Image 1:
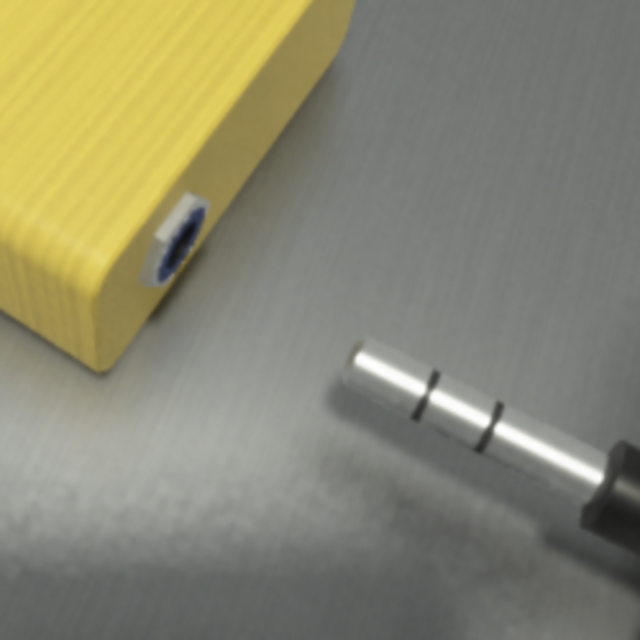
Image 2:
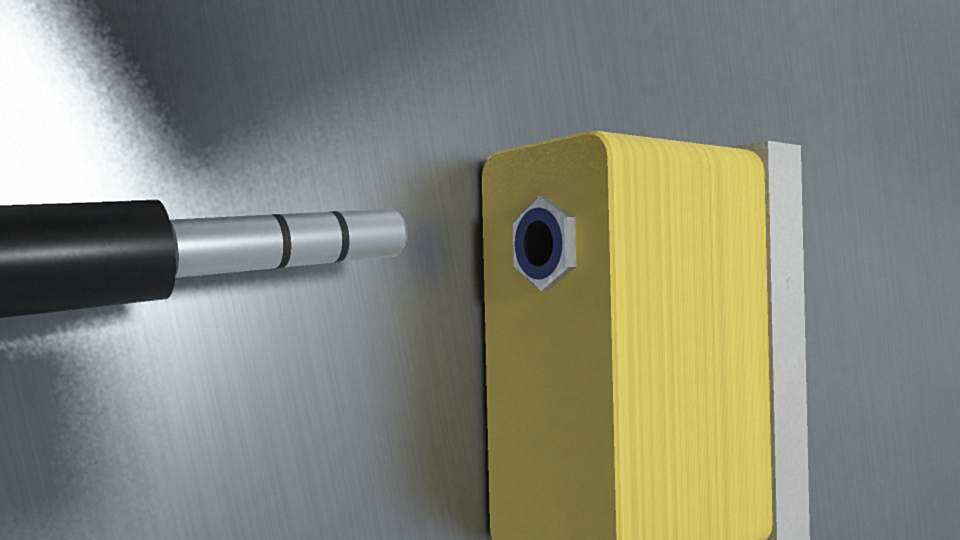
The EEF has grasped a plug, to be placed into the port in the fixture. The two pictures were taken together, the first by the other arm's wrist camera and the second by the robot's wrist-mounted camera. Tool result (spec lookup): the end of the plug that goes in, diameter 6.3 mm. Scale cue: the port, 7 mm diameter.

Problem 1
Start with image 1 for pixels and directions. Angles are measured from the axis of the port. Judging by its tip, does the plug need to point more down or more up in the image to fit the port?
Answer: up
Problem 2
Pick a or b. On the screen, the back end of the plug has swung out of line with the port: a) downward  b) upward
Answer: b
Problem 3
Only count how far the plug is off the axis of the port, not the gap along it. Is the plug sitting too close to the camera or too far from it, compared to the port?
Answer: Too close
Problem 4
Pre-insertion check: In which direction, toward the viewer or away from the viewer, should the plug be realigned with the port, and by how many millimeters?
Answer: Away from the viewer, 0.7 mm
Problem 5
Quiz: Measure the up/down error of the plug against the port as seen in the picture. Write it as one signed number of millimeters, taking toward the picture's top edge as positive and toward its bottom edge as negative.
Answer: -1.4 mm
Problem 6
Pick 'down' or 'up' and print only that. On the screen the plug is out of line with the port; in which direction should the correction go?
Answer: up
